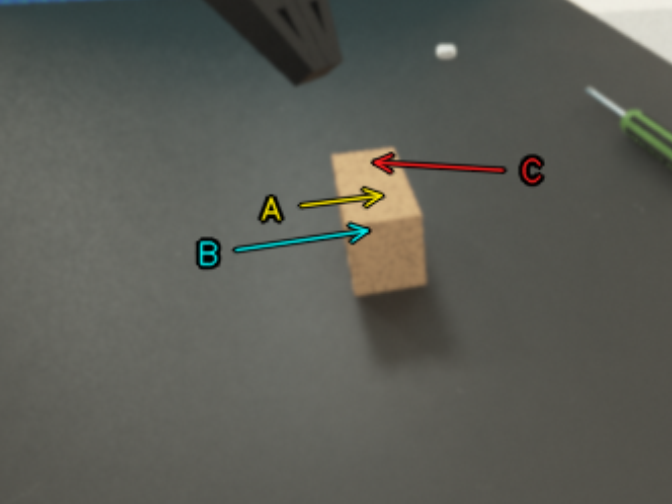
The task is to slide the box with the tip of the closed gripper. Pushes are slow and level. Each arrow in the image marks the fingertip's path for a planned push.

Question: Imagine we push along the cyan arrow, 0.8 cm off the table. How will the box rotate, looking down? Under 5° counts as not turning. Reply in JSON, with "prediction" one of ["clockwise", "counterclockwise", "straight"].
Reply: {"prediction": "straight"}
